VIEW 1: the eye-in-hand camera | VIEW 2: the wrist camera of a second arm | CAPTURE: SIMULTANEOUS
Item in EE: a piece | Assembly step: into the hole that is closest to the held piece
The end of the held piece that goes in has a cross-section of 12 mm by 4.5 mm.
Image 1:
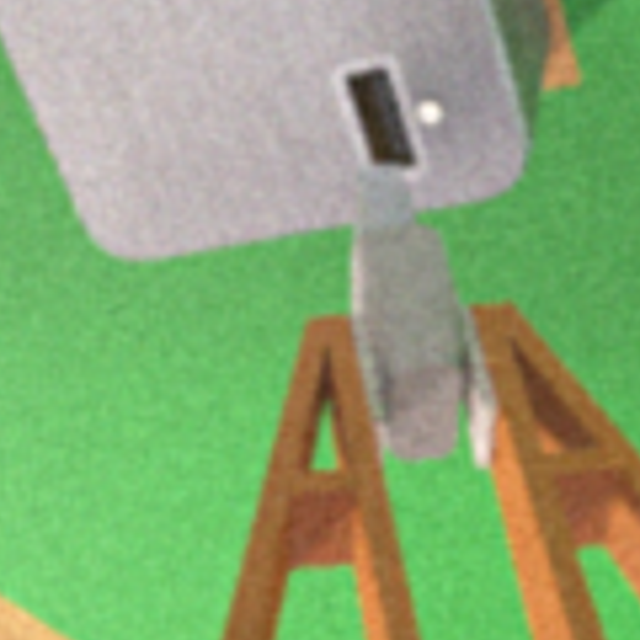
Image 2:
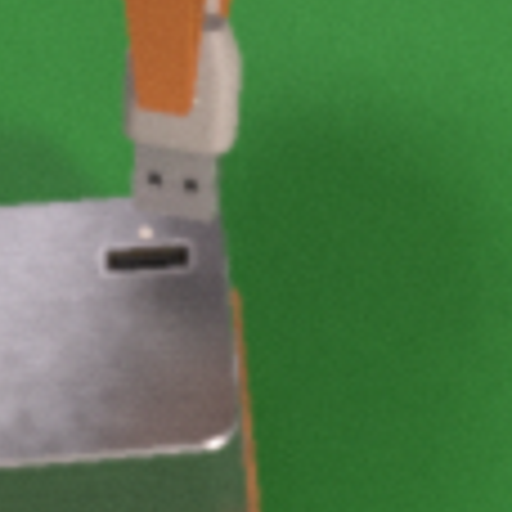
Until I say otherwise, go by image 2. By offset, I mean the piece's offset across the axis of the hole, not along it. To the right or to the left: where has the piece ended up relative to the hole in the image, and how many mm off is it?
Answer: To the right, 5.0 mm
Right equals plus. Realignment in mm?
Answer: -5.0 mm
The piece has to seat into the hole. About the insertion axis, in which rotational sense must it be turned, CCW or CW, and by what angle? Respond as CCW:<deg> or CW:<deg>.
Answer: CCW:18
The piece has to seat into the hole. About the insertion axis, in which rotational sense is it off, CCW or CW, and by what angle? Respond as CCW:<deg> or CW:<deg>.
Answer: CW:18
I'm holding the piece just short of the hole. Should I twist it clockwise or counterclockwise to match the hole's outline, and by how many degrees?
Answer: Counterclockwise, 18 degrees.
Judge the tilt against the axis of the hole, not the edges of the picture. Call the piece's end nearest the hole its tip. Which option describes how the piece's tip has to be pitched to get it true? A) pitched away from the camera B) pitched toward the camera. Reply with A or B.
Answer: A
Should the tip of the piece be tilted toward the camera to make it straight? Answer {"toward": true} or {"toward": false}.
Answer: {"toward": false}
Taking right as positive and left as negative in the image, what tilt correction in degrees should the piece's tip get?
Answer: 7°
